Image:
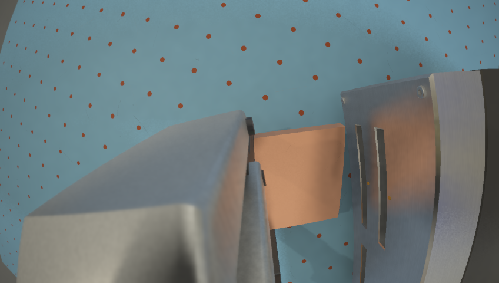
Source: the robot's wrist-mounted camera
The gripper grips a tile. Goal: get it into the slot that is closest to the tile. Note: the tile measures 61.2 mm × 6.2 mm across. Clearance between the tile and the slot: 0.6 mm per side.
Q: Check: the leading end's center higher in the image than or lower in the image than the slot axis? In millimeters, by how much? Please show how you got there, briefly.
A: Leading end at (340, 174), slot at (363, 179)
Gap along the axis ≈ 11.5 mm
Pushed straight in, it lands at (358, 170)
Its miss has a component of 10.2 px up in the image
Scale that way ≈ 1.69 px/mm
Offset = 10.2 / 1.69 = 6.0 mm
So: 6.0 mm higher
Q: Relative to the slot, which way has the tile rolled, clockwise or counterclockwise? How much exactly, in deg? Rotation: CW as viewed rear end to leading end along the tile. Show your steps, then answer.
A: Across its leading end, its midline runs from (336, 214) to (343, 124)
Matched to the slot, that would run from (341, 220) to (337, 122)
So it's rolled about 15° clockwise
So: 15° clockwise
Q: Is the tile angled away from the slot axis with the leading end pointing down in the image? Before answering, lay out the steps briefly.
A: Leading end at (340, 174)
30 mm back along its center line: (291, 182)
If it were straight, that would be at (291, 184)
The difference has a component of 1.6 px up in the image
At about 1.75 px/mm, that's 1.6 / 1.75 = 0.9 mm
Its rear end leans asin(0.9 / 30) = 2° that way, so its leading end points down in the image
So: yes
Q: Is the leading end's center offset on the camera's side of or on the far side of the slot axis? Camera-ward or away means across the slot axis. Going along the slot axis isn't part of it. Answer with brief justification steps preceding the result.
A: Leading end at (340, 174), slot at (363, 179)
Gap along the axis ≈ 11.5 mm
Pushed straight in, it lands at (358, 170)
Its miss has a component of 3.0 px away from the camera
Scale that way ≈ 0.62 px/mm
Offset = 3.0 / 0.62 = 4.8 mm
So: far side
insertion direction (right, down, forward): [0.98, -0.18, -0.06]
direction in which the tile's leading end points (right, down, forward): [0.99, -0.13, 0.02]
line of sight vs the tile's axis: 68°
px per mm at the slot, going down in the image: 1.7
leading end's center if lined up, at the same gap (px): (345, 183)
